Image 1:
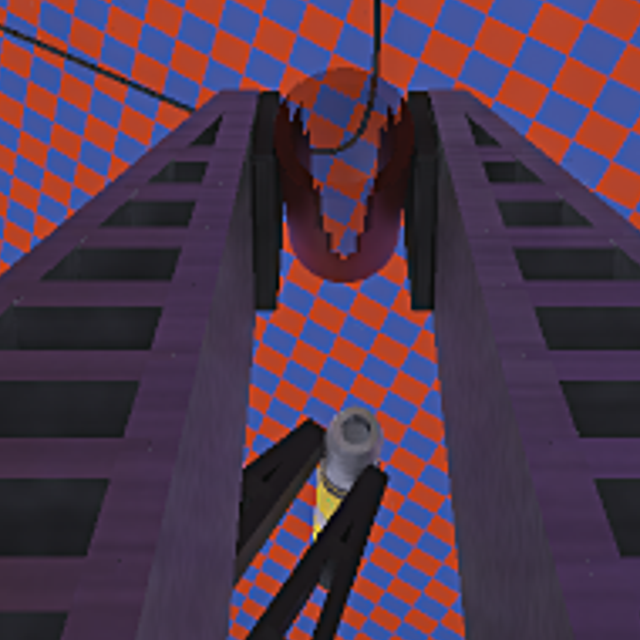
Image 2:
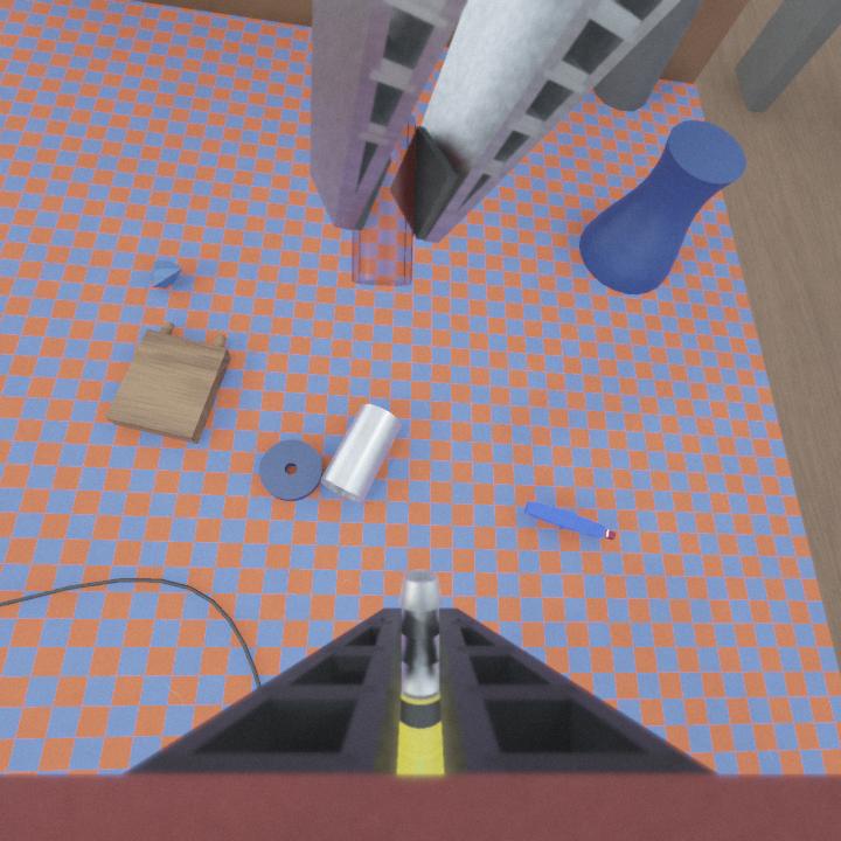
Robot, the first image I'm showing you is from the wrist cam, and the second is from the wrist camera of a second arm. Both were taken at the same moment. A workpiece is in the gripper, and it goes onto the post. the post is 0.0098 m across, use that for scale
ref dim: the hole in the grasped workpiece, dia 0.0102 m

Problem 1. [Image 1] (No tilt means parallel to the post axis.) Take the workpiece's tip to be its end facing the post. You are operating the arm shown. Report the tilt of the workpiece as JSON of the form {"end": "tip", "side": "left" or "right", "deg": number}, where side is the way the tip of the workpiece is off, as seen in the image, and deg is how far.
{"end": "tip", "side": "right", "deg": 2.0}

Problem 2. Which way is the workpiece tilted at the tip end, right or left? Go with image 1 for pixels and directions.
Right

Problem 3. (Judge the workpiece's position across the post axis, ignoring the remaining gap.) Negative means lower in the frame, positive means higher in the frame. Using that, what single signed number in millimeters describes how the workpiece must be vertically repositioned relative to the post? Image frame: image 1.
-9 mm

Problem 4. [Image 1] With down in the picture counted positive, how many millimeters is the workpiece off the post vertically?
-9 mm
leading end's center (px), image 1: (343, 228)
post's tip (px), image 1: (356, 429)
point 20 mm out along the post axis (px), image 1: (362, 399)
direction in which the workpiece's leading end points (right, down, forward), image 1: [0.00, 0.40, 0.92]
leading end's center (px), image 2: (381, 283)
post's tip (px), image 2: (420, 575)
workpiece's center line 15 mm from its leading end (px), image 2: (383, 212)
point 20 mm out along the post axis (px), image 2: (420, 488)
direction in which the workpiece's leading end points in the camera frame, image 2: [-0.03, 0.98, 0.20]
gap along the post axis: 65 mm
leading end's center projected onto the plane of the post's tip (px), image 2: (383, 567)
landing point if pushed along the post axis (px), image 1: (330, 375)

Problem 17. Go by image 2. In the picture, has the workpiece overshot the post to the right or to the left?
It has overshot to the left.

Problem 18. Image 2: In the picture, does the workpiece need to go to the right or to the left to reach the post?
It needs to go to the right.
